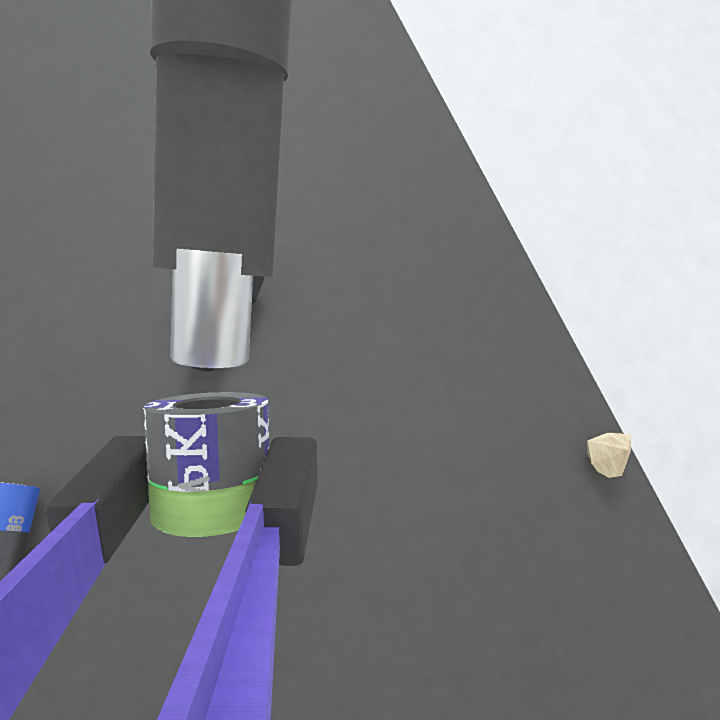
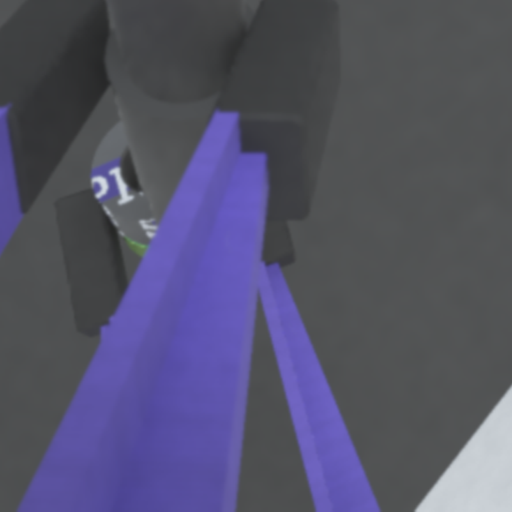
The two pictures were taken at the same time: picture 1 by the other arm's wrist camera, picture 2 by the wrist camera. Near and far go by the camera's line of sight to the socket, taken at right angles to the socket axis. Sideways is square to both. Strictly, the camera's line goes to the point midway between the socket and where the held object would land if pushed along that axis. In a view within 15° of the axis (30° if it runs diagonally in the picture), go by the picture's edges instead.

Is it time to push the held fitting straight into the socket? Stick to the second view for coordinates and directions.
No. Tilt the held fitting's rear end 5° left and 4° to the far side, pivoting on its tip. Move the held fitting 3.4 mm left and 29.9 mm to the far side. Then guide it straight in.
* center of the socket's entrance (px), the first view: (207, 402)
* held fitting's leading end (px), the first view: (210, 360)
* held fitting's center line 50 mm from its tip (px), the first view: (223, 11)
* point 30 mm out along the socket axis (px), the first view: (201, 256)
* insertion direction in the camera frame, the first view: [0.01, 0.99, 0.11]
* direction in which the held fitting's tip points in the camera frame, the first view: [-0.08, 0.98, 0.17]
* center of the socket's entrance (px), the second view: (153, 161)
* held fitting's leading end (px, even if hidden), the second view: (219, 255)
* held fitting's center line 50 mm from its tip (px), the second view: (200, 136)
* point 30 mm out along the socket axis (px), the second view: (117, 90)
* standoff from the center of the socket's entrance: 12.1 mm
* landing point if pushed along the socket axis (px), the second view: (230, 278)
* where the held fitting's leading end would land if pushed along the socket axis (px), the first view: (213, 436)
